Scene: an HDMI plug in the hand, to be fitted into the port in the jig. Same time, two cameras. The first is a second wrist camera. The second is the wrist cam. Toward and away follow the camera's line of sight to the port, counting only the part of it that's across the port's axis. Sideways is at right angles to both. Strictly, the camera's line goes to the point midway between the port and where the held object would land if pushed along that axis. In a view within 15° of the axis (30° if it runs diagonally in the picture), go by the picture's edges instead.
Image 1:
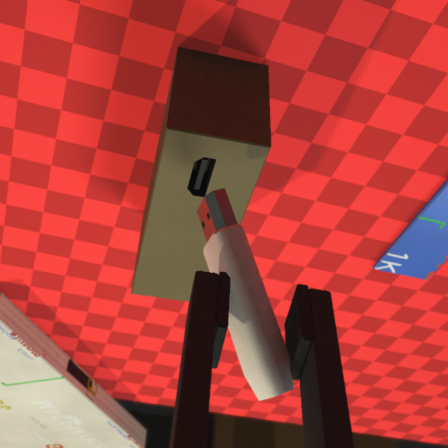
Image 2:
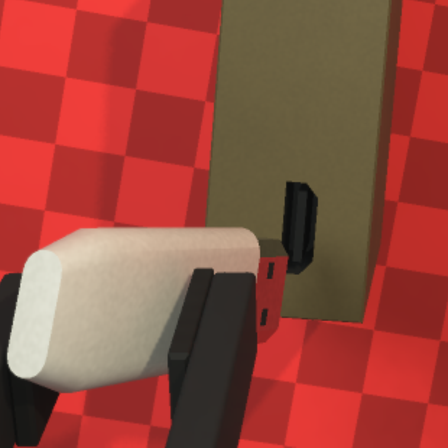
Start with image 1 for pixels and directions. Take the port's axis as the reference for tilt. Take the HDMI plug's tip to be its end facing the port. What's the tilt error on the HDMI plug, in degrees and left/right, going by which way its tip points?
22° left
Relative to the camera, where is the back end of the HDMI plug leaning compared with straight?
Away from the camera
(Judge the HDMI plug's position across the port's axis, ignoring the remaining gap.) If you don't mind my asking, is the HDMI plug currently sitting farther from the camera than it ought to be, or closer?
closer
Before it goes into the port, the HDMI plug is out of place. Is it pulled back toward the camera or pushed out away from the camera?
Pulled back
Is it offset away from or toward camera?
Toward
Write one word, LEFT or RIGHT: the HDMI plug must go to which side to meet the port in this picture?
LEFT
